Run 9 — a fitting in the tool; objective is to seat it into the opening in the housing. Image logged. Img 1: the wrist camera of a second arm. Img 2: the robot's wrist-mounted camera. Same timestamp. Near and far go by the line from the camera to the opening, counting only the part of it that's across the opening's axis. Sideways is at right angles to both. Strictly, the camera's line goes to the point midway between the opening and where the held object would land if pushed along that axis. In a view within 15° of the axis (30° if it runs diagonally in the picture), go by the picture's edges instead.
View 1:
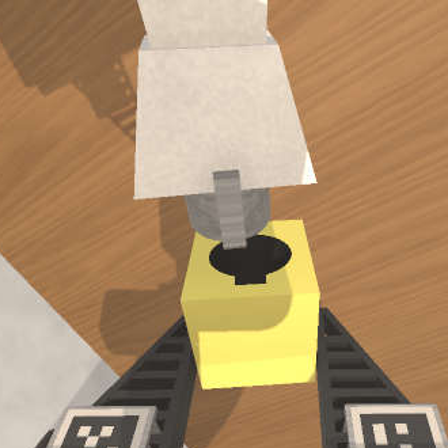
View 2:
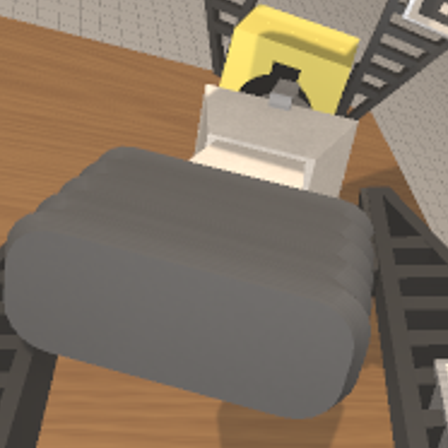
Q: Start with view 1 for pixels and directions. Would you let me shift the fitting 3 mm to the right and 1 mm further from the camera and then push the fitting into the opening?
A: No. Swing the fitting's tail end 6° further from the camera, pivoting on its tip. Roll it 6° clockwise, as seen from its tail end. Then make that move, and slide it straight in.
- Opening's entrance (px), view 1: (250, 254)
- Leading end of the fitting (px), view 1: (230, 219)
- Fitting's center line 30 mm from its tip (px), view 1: (205, 13)
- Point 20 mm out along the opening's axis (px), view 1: (241, 150)
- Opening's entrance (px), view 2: (272, 113)
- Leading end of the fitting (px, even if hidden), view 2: (280, 128)
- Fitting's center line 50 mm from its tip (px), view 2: (224, 232)
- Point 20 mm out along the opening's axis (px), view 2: (252, 151)
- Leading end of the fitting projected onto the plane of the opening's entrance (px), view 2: (287, 114)
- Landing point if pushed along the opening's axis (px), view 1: (235, 257)
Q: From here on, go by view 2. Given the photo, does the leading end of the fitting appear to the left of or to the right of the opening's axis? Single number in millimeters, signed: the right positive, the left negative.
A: 3
